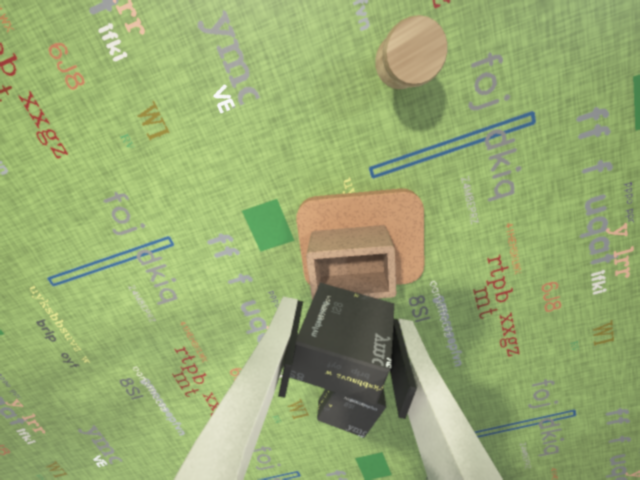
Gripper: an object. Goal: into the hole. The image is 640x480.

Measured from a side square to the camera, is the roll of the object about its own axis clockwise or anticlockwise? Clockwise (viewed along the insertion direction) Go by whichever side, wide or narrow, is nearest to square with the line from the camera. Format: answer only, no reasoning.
clockwise
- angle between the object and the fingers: 11 degrees
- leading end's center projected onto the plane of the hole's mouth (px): [350, 280]
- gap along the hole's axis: 25.4 mm
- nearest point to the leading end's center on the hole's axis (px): [354, 303]
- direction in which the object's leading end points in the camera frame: [0.20, -0.43, 0.88]
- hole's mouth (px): [352, 275]

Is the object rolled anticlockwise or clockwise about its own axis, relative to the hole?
clockwise

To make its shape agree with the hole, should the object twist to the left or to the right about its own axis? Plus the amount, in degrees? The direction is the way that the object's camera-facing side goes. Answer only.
17 degrees left
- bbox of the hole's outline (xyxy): [313, 253, 389, 297]
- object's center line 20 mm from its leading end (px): [344, 339]
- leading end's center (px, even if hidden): [352, 307]

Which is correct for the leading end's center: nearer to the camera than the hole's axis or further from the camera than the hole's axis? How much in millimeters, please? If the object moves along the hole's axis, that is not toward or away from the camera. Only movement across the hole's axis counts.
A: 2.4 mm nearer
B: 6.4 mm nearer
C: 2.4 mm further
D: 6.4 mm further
C

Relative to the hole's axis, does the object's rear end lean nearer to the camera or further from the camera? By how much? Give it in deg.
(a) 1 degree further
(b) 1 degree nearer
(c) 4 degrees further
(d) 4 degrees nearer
c

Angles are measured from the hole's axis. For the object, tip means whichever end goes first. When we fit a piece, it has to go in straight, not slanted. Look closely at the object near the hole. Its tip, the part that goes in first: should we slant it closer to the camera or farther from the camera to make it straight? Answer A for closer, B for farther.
B
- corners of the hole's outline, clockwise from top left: [313, 259], [387, 253], [389, 291], [318, 297]
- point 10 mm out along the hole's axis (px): [352, 285]
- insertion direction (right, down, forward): [0.02, -0.36, 0.93]
